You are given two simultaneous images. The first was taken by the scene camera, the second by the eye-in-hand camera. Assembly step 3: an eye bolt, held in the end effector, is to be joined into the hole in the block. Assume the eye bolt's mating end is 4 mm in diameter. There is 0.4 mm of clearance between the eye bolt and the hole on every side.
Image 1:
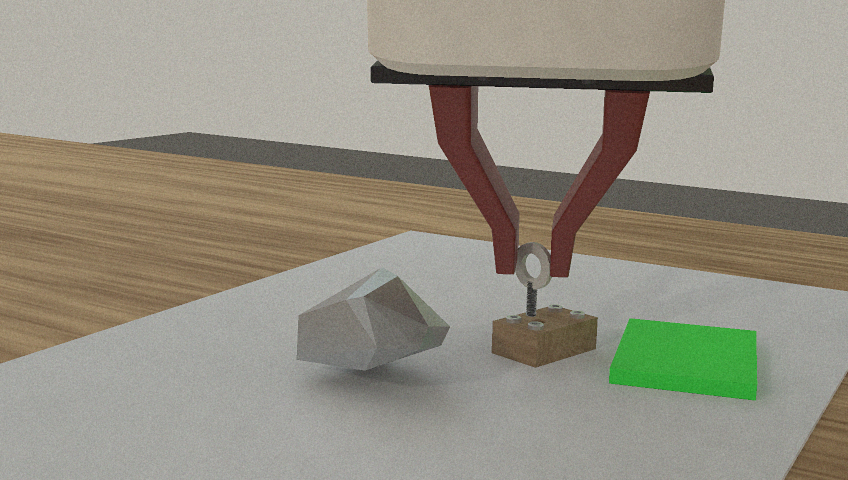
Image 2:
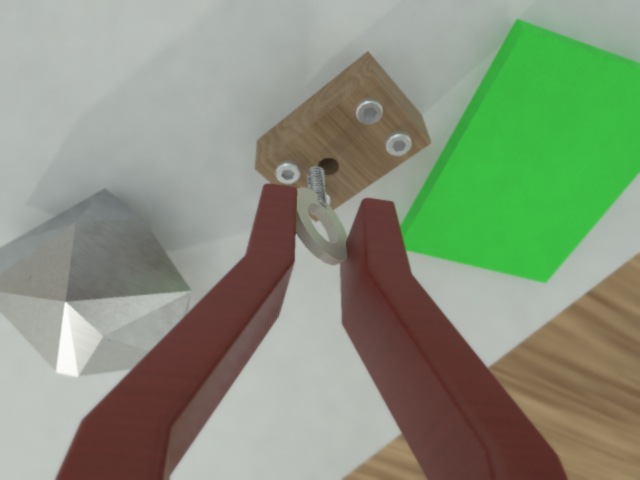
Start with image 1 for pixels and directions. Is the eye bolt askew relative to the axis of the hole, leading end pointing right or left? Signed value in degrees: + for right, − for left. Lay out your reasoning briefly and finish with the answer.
Leading end at (530, 315)
20 mm back along its center line: (533, 262)
If it were straight, that would be at (533, 262)
The difference has a component of 0.0 px right
At about 2.75 px/mm, that's 0.0 / 2.75 = 0.0 mm
Its back end leans asin(0.0 / 20) = 0° that way
Final answer: 0
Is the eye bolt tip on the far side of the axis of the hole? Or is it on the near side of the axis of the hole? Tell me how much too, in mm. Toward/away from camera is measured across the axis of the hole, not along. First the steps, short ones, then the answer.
Image 1: leading end at (530, 315), hole at (538, 321)
Image 2: leading end at (315, 172), hole at (328, 167)
Let g be the gap along the axis, d the offset away from image 1's camera, and s the offset to the right in image 1
s ≈ -3.0 mm
In image 1 it looks 2.0 mm out along the axis: 0.96 g + 0.28 d = 2.0
In image 2 it looks 0.9 mm out along the axis: 0.57 g - 0.8 d + 0.2 s = 0.9
Solving: g = 2.2 mm, d = -0.3 mm
Final answer: 0.3 mm to the near side
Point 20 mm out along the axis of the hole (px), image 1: (541, 268)
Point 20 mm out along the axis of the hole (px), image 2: (333, 223)
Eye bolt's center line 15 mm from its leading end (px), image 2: (318, 214)
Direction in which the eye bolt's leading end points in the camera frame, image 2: [-0.04, -0.66, 0.75]
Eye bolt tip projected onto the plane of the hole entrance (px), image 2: (315, 167)
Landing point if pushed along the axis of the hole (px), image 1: (530, 321)
